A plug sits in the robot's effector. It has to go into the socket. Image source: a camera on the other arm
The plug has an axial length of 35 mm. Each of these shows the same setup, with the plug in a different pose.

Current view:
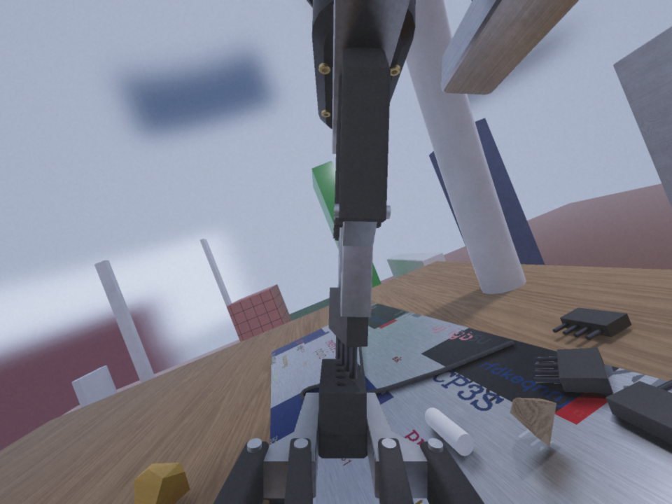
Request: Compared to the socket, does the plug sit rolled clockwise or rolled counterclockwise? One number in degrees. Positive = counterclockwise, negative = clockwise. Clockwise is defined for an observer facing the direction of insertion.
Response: +13

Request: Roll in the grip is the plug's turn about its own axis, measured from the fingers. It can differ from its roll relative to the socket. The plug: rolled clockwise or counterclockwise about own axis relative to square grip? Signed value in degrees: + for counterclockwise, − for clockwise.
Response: +13
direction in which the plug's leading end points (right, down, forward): [-0.03, 1.00, -0.05]
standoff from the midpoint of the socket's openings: 3 mm

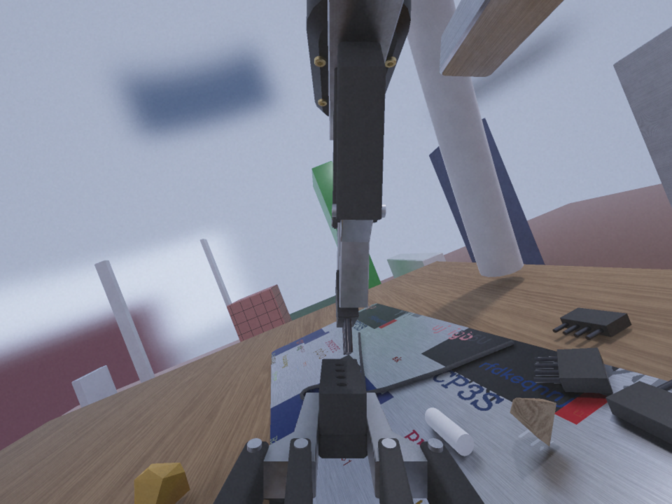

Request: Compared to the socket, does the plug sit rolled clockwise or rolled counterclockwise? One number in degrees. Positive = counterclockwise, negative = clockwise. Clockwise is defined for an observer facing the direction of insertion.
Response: 0

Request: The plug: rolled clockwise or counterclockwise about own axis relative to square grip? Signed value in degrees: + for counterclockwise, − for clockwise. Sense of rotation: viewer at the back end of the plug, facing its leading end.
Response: 0
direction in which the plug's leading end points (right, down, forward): [0.02, 0.92, -0.39]
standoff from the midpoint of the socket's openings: 9 mm

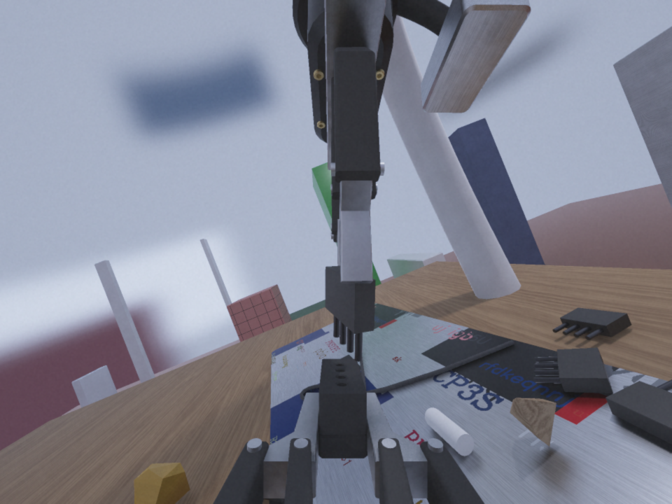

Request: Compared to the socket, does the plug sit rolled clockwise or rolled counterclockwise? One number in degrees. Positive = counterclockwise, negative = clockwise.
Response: +21

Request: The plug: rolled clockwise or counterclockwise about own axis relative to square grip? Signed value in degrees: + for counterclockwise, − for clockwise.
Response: +22
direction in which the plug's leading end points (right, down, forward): [-0.01, 0.99, 0.12]
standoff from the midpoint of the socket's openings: 12 mm

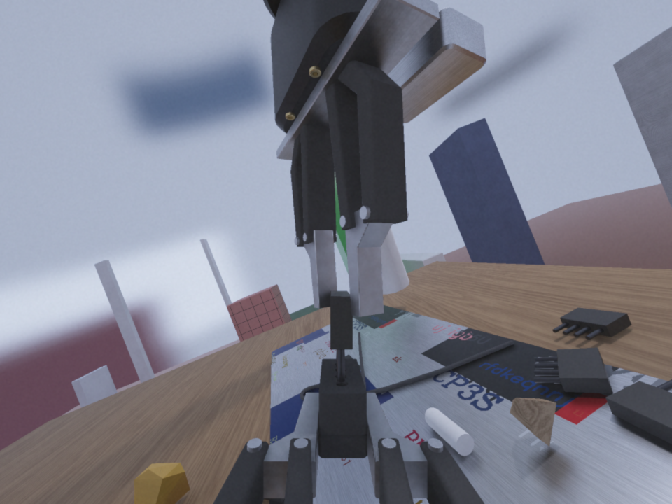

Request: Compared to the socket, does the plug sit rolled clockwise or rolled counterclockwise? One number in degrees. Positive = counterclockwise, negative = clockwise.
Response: 0

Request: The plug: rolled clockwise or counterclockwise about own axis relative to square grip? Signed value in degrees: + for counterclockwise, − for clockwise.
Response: -26
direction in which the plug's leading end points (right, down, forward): [0.00, 1.00, -0.08]
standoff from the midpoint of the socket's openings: 1 mm

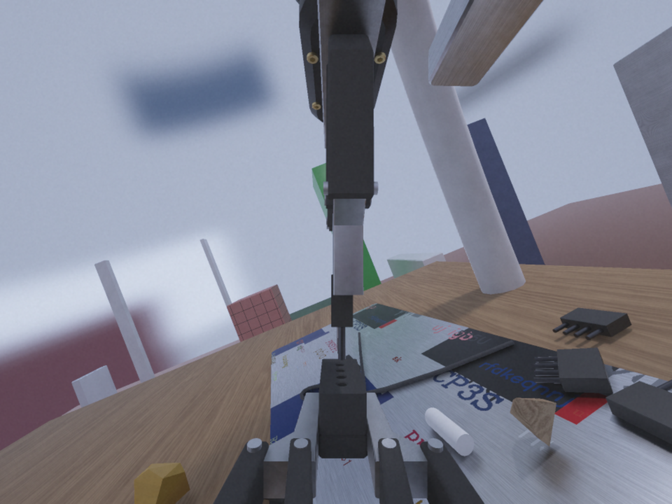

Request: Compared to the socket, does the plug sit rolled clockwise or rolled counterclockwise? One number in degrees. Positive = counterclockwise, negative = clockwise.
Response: 0

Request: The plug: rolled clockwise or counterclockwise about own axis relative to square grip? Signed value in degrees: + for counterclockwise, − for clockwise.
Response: 0
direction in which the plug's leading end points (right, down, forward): [0.00, 1.00, -0.09]
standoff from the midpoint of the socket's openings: 10 mm

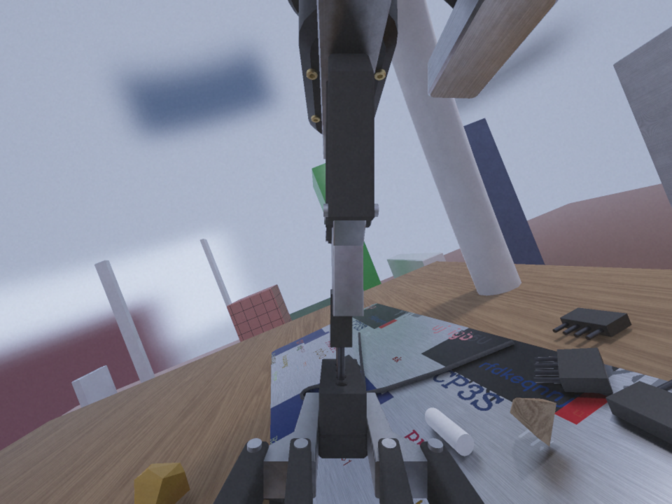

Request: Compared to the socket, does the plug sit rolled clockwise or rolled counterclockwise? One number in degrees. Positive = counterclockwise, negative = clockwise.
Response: 0

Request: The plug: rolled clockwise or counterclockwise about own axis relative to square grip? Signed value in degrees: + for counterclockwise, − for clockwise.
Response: -1
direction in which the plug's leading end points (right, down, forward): [0.00, 1.00, -0.08]
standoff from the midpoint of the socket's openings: 2 mm

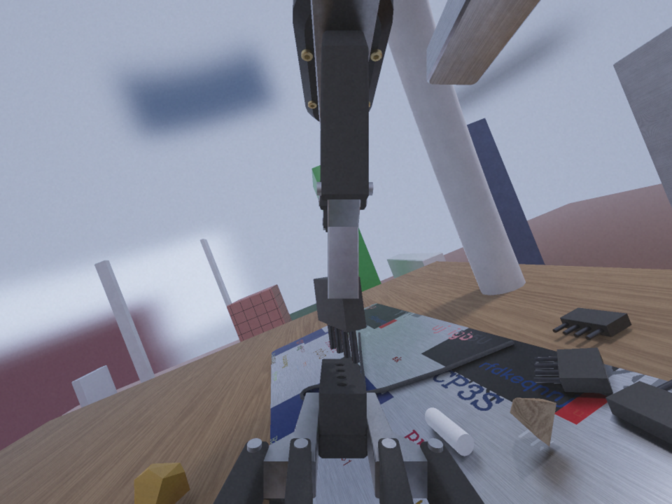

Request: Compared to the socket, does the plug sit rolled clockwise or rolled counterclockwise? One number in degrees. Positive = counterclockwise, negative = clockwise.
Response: +23

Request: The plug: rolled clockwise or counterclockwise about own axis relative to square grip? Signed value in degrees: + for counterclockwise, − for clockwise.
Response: +22
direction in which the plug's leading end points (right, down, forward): [0.13, 0.99, -0.05]
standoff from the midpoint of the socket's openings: 9 mm

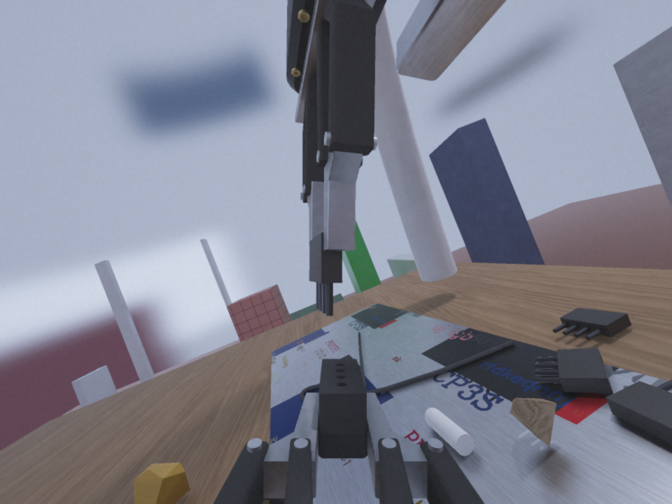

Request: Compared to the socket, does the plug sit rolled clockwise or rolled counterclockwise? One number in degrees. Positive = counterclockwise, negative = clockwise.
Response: +13

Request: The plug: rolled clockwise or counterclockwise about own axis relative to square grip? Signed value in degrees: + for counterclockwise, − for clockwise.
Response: 0
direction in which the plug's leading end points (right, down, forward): [0.00, 1.00, -0.09]
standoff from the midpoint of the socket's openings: 28 mm
